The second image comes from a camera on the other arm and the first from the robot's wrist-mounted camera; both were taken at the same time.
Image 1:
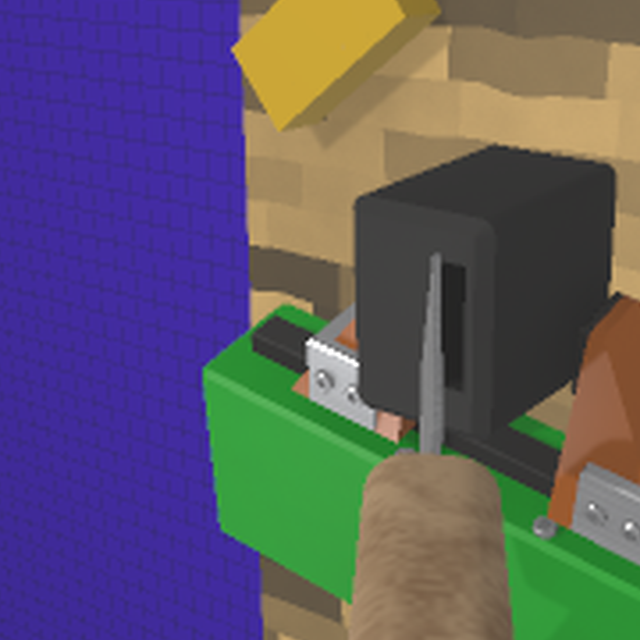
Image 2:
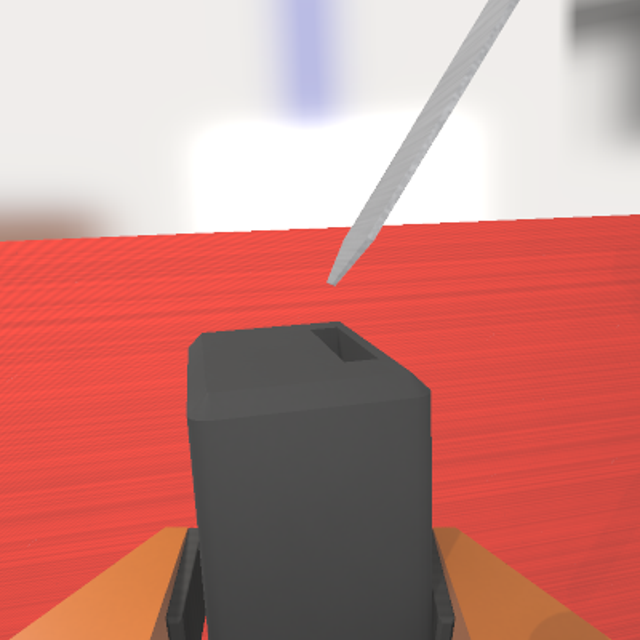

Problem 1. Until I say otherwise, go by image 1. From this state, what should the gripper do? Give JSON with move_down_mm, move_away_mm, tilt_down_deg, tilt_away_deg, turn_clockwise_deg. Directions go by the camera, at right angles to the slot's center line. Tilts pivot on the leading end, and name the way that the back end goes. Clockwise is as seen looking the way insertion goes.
{"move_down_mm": 6.4, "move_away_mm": 5.4, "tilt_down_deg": -18, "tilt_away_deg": 30, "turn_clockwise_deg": -5}
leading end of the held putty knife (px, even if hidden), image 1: (430, 295)
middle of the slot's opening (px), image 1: (452, 328)
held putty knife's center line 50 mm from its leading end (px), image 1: (430, 433)
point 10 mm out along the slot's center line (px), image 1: (417, 347)
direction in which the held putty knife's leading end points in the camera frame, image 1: [0.02, -0.43, 0.90]
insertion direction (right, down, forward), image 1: [0.59, -0.36, 0.72]
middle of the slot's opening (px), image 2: (340, 342)
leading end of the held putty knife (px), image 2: (330, 284)
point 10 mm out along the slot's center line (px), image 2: (337, 274)
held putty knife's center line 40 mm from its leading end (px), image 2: (465, 61)
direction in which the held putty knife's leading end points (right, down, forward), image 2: [-0.52, 0.85, 0.06]
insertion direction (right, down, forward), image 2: [0.05, 0.98, 0.21]
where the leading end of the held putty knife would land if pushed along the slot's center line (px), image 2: (332, 331)
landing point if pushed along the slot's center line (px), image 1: (457, 281)

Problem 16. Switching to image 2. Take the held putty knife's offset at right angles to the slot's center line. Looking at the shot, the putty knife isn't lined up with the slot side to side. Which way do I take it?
Right

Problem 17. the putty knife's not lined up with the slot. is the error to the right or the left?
to the left

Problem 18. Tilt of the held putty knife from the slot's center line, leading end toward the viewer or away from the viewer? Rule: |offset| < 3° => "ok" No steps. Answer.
toward

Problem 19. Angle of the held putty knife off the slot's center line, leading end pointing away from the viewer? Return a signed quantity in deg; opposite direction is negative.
-10
